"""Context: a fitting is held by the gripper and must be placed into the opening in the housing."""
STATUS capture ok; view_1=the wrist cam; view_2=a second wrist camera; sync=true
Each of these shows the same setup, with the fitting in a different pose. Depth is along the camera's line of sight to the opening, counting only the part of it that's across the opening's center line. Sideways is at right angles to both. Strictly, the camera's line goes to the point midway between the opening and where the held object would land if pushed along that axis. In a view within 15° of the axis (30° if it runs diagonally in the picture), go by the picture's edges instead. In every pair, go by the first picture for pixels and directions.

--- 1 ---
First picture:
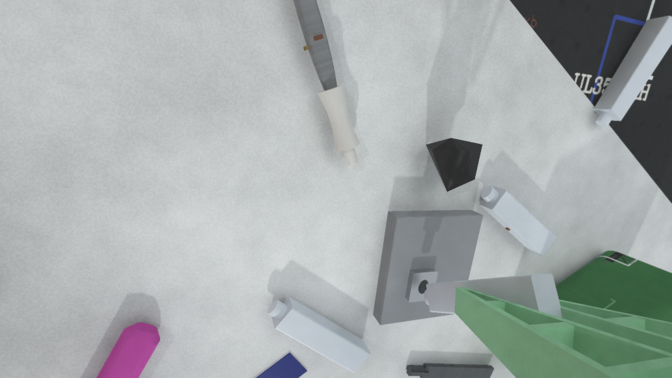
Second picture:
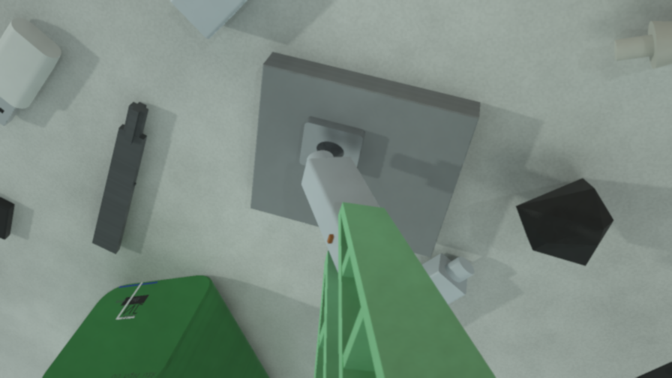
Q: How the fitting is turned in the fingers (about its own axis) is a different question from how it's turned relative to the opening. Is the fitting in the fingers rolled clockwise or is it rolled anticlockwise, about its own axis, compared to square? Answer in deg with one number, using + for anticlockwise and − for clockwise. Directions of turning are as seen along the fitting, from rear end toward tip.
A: 1
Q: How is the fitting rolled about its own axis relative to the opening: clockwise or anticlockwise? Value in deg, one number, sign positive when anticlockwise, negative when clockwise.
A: -4
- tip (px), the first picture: [428, 297]
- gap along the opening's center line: 6.4 mm

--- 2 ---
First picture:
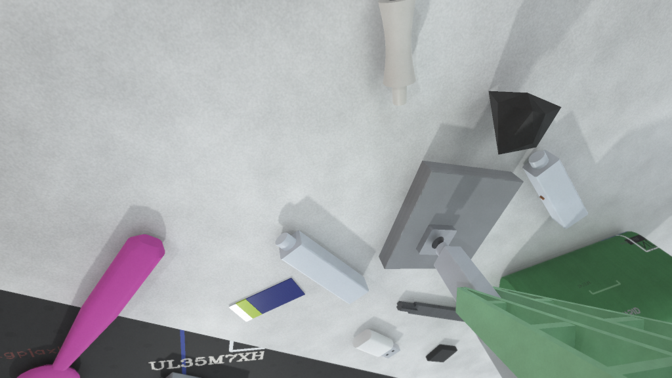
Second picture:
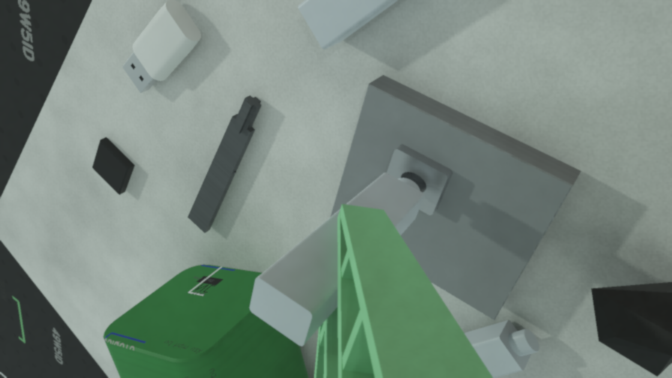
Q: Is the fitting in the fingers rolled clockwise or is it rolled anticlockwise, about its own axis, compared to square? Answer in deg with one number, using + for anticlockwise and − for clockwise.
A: 0
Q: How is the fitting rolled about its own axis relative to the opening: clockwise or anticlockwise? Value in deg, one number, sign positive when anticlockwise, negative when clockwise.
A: 0
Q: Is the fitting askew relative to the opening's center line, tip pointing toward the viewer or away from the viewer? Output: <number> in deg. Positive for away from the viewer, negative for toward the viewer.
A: 0
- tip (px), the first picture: [441, 247]
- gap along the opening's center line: 3.2 mm
